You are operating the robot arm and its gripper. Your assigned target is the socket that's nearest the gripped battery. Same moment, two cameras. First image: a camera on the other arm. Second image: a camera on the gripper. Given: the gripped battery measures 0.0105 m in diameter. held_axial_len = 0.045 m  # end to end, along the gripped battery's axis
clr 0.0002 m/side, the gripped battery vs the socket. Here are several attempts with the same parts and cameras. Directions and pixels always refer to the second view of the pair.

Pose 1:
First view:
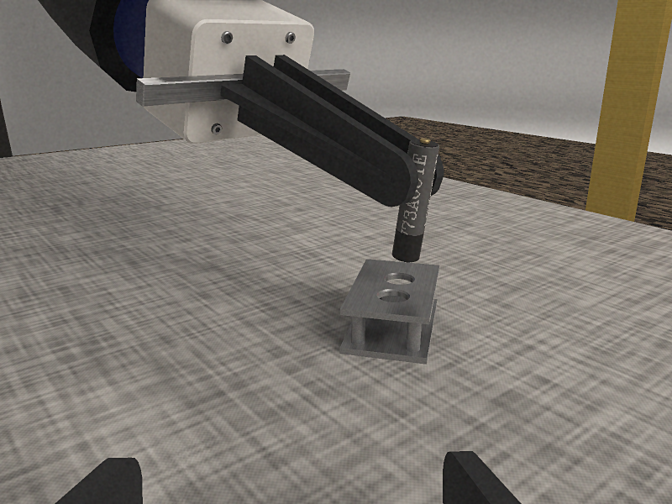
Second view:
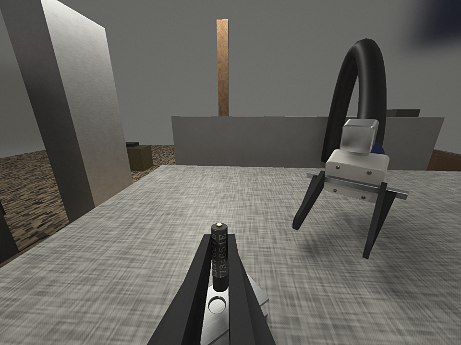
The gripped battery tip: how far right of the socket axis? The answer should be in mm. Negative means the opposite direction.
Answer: 2.6
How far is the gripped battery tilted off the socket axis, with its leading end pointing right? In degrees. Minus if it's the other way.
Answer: 0
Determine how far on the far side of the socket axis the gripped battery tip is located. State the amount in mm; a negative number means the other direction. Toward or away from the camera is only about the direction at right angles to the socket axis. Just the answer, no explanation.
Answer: 4.2
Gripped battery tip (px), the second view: (220, 286)
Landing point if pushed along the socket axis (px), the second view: (220, 298)

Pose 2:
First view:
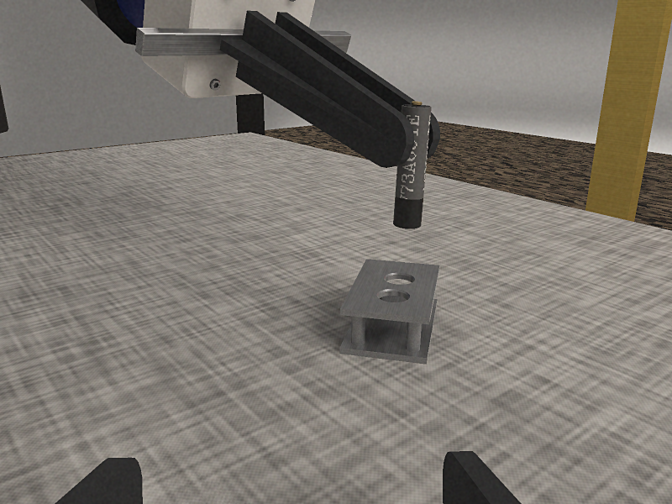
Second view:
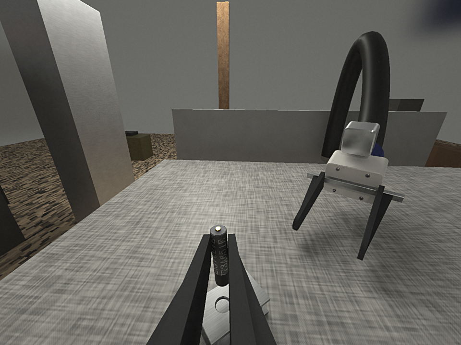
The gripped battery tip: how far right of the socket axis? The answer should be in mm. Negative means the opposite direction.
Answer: 0.1
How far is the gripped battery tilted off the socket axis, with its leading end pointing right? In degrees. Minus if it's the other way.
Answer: 3
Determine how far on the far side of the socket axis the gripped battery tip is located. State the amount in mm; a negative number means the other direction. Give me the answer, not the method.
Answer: 2.5
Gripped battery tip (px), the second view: (222, 279)
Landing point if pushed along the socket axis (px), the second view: (223, 300)

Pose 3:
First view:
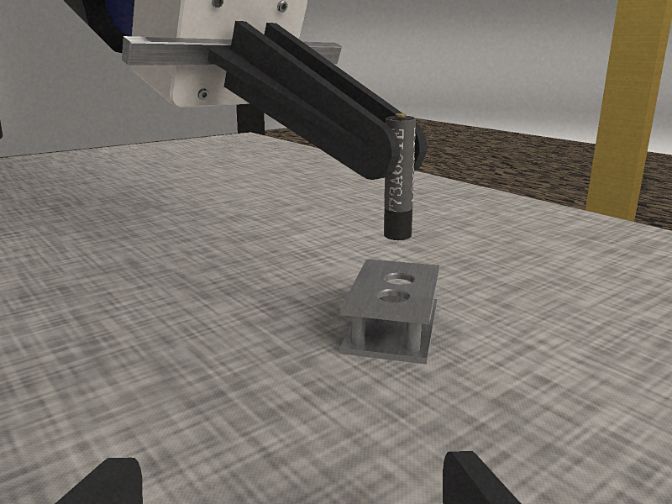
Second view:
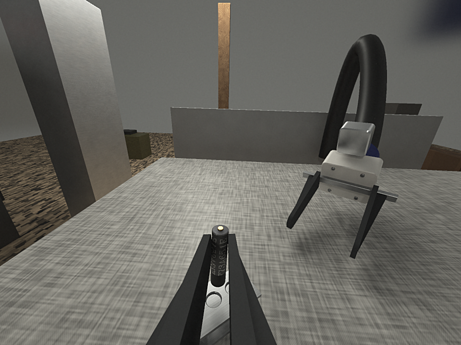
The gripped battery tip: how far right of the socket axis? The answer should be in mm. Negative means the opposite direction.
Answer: 3.2
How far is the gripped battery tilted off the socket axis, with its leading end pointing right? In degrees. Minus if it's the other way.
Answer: -2
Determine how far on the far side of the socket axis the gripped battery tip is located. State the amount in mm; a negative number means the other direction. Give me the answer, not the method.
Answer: 0.6
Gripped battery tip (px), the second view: (218, 280)
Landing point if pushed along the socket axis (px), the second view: (218, 298)

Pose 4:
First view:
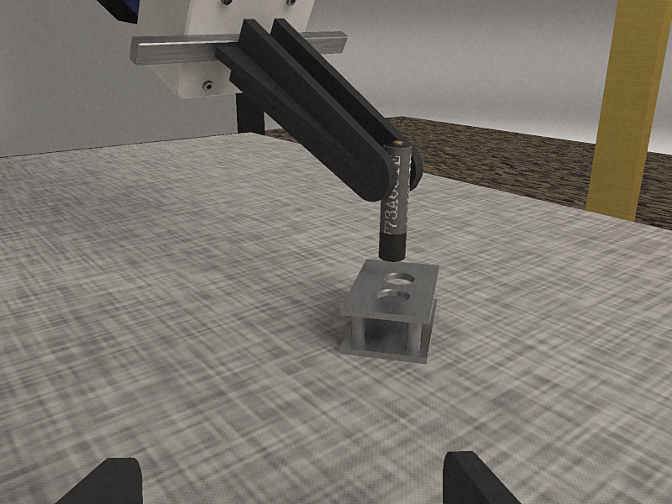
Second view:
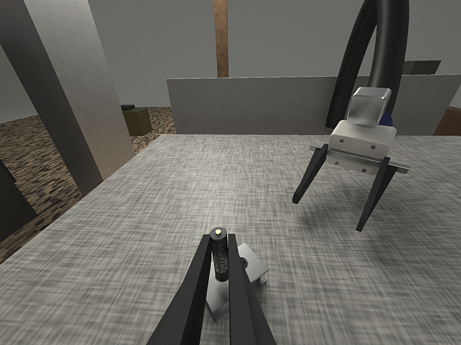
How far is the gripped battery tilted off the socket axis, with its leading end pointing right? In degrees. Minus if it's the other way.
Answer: 1
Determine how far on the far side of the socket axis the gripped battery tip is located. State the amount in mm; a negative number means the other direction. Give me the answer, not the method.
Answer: -4.1
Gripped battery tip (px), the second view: (222, 274)
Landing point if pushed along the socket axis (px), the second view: (223, 280)

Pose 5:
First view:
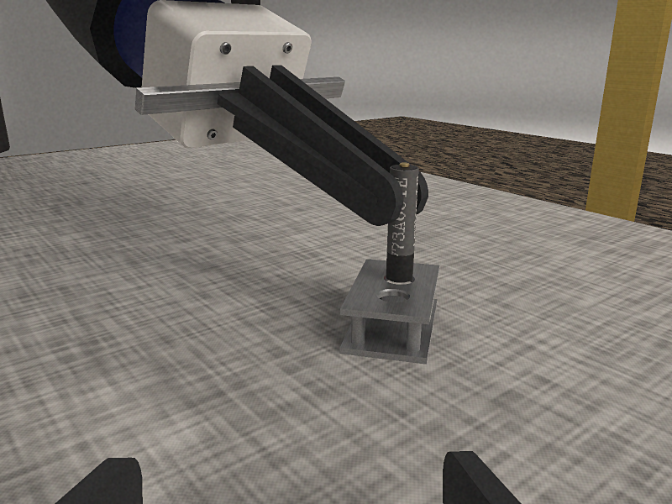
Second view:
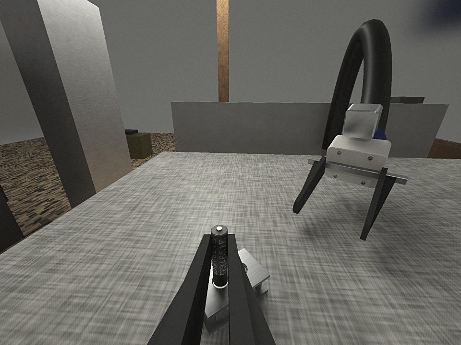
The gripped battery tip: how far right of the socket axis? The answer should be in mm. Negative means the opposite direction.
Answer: 0.0
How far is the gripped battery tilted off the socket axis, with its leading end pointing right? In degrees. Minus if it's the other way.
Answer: 0
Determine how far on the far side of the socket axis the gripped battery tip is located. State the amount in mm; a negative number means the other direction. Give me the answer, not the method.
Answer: 0.0
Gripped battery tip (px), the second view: (220, 280)
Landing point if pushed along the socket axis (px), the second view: (220, 280)
